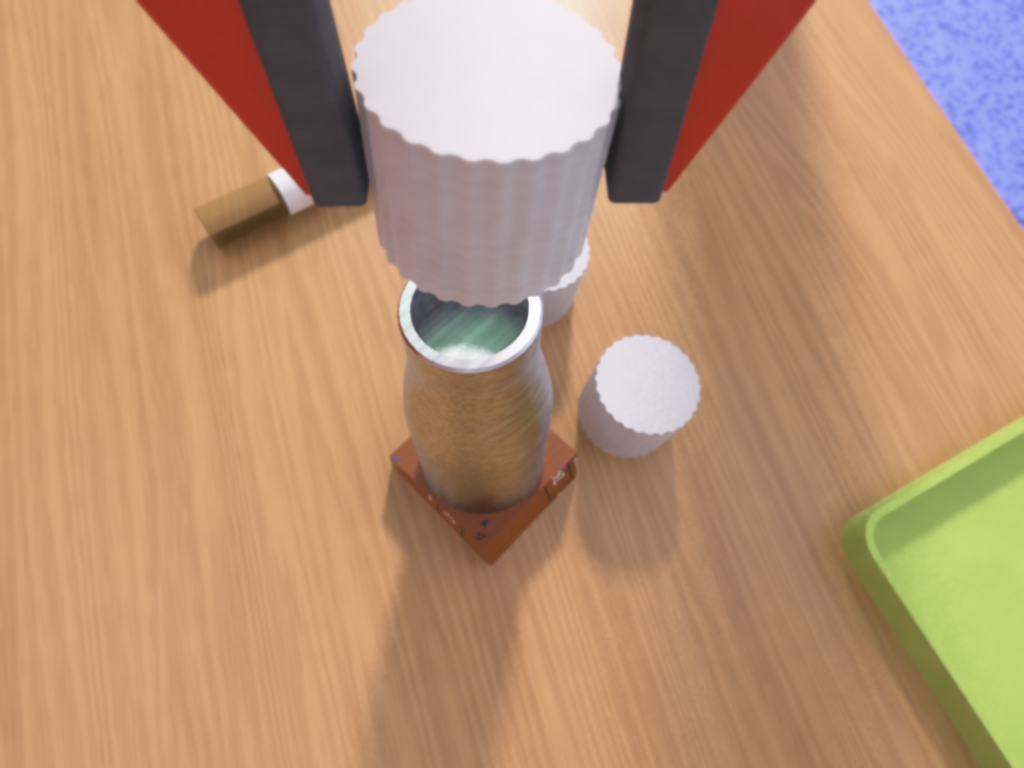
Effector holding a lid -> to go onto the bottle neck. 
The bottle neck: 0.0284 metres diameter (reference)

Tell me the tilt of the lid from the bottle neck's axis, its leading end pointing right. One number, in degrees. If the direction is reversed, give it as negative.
-4
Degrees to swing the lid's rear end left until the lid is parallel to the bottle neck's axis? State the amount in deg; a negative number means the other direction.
4
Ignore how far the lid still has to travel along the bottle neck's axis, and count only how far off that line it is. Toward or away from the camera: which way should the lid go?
Away from the camera
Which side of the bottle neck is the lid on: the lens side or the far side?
the lens side
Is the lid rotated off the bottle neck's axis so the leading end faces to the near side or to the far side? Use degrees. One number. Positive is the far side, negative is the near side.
-1
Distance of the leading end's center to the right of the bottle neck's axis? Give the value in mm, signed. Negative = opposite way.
3.2
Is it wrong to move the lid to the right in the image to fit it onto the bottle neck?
Yes
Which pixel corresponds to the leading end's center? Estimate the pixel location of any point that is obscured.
(482, 222)
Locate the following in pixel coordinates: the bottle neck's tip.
(469, 307)
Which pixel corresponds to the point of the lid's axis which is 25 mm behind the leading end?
(489, 81)
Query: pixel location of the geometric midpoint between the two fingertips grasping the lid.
(487, 184)
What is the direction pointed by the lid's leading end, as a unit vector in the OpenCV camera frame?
[-0.07, 0.48, 0.87]
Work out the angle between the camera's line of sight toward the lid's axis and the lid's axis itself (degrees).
43°
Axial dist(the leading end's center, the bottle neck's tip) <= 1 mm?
no
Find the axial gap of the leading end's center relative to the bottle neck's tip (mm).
25.6 mm
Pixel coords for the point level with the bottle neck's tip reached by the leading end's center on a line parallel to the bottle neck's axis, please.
(486, 312)
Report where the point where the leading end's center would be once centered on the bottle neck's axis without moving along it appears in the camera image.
(461, 216)
